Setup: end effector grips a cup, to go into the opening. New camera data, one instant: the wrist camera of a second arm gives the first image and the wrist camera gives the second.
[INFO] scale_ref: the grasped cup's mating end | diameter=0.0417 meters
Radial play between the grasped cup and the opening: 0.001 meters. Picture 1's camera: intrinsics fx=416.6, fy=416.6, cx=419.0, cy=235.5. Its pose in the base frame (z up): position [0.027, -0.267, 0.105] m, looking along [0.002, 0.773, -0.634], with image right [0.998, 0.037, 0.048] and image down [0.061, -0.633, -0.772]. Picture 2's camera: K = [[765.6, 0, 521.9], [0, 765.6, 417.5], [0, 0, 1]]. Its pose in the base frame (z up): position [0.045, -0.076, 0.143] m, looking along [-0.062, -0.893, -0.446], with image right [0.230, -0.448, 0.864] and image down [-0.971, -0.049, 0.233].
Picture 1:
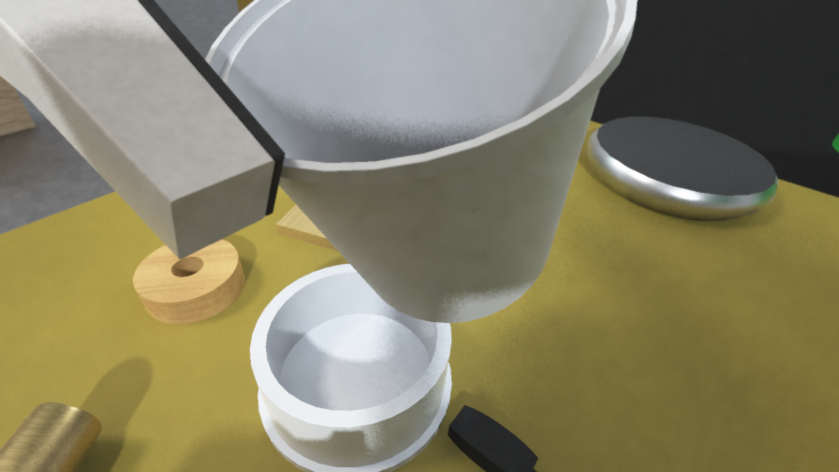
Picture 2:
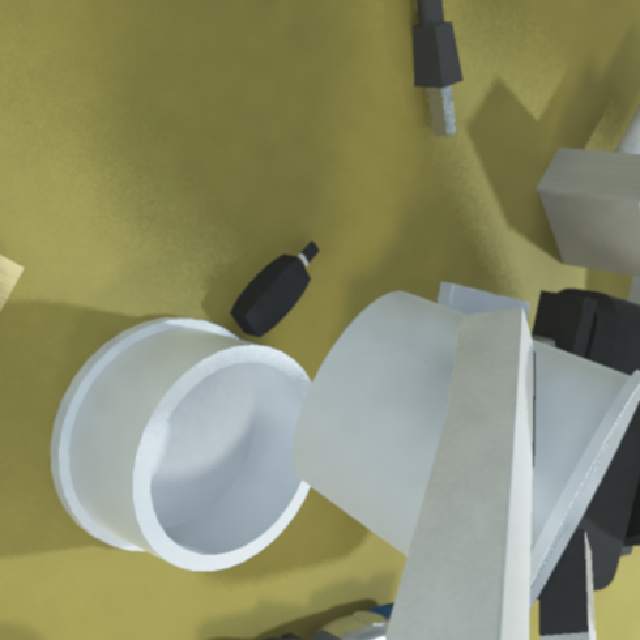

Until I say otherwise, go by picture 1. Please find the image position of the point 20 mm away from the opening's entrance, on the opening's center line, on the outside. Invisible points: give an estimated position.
(349, 275)
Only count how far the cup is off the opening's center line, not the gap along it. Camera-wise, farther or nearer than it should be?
Farther
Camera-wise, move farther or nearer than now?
Nearer
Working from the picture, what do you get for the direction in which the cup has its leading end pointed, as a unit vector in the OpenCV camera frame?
[0.20, 0.57, 0.80]
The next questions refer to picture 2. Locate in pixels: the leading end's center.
(360, 388)
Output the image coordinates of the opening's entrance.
(239, 459)
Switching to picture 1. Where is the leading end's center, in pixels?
(451, 234)
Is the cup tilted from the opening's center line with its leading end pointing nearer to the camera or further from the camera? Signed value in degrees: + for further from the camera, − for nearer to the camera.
+15
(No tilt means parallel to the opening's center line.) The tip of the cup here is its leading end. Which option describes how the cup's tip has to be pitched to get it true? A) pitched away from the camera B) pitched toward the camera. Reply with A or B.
B
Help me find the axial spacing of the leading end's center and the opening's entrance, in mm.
31 mm
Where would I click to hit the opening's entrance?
(353, 330)
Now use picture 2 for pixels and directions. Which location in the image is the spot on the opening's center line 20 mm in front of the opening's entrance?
(306, 483)
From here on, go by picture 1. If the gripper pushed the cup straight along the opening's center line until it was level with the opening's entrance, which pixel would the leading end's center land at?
(440, 324)
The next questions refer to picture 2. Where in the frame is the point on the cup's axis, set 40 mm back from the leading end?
(539, 484)
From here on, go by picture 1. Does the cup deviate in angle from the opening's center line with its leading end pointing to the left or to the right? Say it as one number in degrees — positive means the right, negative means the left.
+14
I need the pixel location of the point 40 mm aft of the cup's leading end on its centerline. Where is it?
(414, 73)
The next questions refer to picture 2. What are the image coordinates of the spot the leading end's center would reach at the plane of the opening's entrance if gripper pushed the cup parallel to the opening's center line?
(248, 357)
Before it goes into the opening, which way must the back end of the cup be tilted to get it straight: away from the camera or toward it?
The back end must be tilted 18° toward the camera.
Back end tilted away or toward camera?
away
